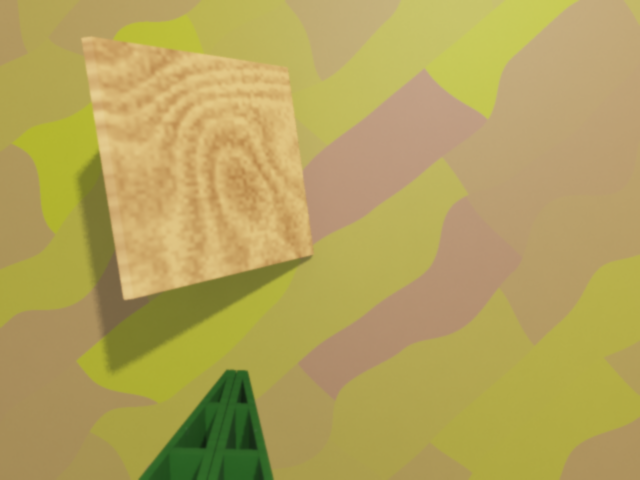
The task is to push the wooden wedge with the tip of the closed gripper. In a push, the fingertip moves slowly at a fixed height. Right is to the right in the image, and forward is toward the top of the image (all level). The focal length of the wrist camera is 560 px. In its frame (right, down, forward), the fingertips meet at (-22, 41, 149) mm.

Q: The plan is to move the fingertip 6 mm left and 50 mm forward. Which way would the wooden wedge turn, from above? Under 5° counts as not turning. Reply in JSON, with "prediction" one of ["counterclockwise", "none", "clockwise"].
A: {"prediction": "none"}
